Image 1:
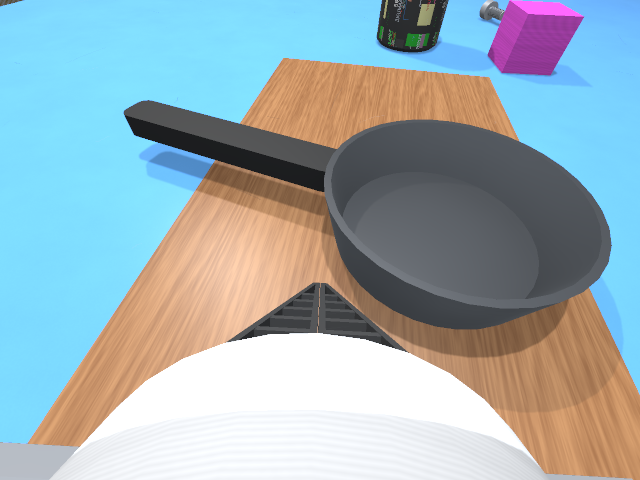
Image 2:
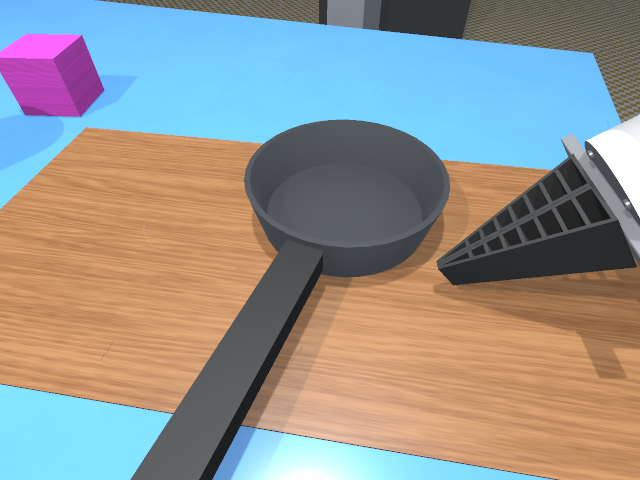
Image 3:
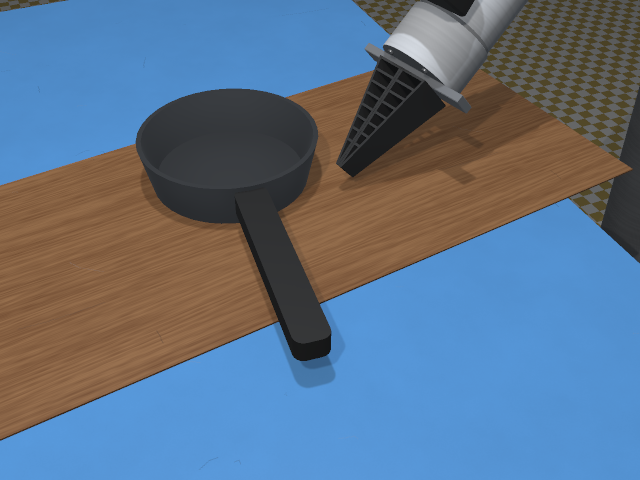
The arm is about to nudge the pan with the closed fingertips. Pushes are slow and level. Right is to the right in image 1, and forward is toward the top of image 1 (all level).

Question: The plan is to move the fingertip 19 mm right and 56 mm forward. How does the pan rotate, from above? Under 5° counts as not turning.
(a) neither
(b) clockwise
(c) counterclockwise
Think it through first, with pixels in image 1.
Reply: The push goes from [319, 303] to [355, 209].
In image 1, it goes mostly up.
The center of mass is at [415, 212]. Projected to the push's height, it's at [416, 208].
The push's line passes left of the center of mass.
Pushing up, left of the center of mass, turns it clockwise.
Answer: b
